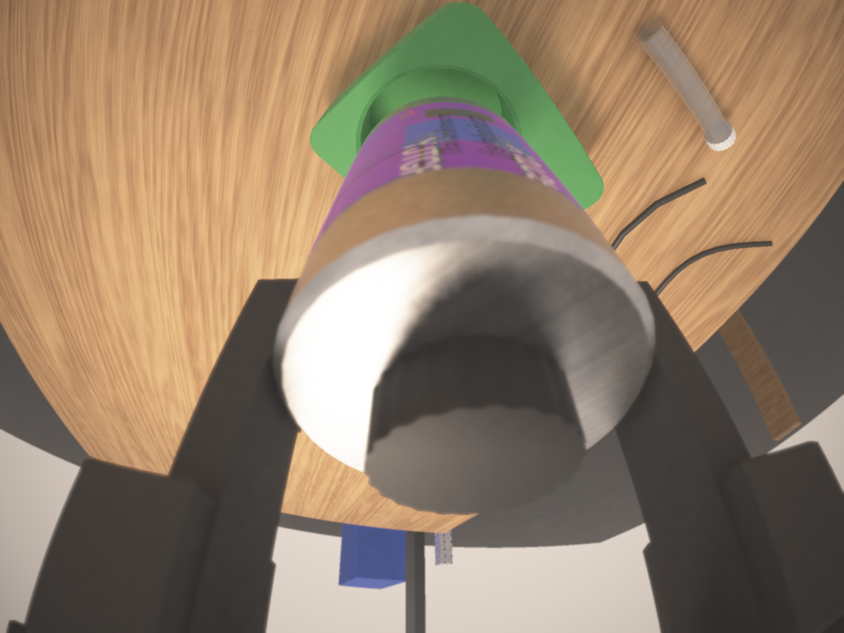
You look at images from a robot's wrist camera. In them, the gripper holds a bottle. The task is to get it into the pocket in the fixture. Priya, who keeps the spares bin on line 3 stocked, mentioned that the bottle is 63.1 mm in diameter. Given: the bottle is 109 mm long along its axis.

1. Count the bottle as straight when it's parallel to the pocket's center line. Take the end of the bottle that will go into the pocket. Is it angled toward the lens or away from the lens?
Away from the lens
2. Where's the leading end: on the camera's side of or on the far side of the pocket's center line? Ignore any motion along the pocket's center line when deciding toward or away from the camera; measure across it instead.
camera's side
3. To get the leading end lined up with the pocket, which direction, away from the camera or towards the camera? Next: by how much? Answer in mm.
3 mm away
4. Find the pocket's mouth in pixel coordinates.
(439, 145)
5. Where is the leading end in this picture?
(443, 182)
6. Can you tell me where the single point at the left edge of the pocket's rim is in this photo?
(361, 156)
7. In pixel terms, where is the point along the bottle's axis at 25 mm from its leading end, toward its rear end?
(447, 211)
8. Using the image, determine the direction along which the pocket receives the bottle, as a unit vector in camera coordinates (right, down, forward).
[-0.01, -0.71, 0.70]
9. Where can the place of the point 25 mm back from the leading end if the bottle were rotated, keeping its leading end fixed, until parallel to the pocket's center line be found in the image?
(447, 218)
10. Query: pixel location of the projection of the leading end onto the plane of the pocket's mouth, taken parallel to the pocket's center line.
(438, 139)
